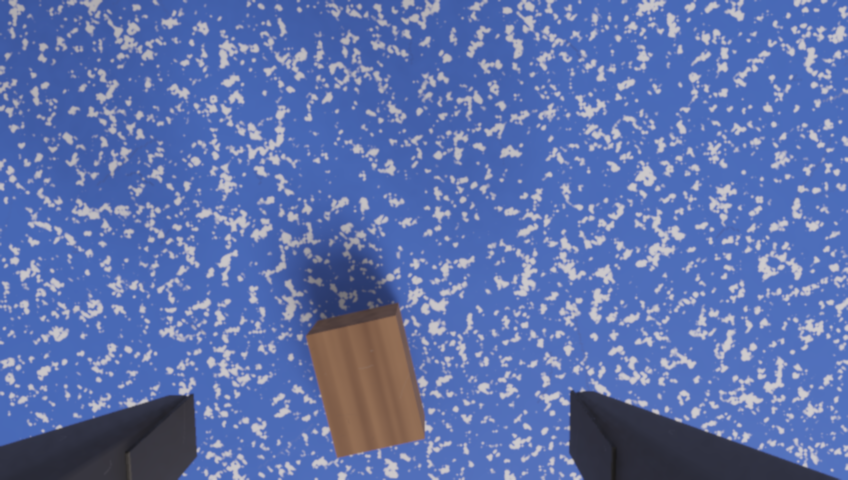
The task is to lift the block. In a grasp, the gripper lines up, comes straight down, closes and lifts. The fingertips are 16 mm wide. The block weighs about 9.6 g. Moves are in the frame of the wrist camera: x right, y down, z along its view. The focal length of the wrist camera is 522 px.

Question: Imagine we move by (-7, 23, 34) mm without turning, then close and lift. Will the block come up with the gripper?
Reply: No.

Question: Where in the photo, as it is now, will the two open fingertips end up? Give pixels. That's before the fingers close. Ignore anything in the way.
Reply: (223, 460) and (516, 457)

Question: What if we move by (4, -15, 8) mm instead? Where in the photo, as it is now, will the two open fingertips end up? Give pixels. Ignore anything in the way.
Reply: (226, 355) and (576, 352)

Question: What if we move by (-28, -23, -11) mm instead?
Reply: (45, 339) and (455, 336)

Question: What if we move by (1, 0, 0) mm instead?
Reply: (198, 425) and (572, 421)

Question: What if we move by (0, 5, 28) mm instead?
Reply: (237, 407) and (543, 404)

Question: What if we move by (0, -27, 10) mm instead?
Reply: (213, 307) and (558, 304)

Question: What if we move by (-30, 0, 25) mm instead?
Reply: (129, 394) and (441, 391)
